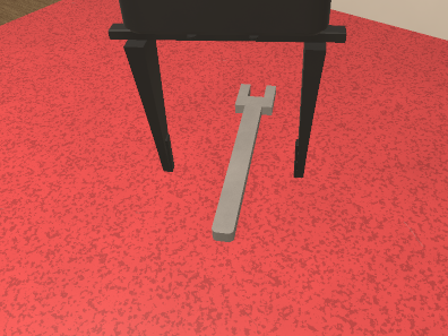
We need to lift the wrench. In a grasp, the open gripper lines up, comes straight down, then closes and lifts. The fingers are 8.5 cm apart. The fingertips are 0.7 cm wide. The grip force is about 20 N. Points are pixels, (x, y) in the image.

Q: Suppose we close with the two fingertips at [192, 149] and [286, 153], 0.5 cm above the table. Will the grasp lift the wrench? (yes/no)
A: yes
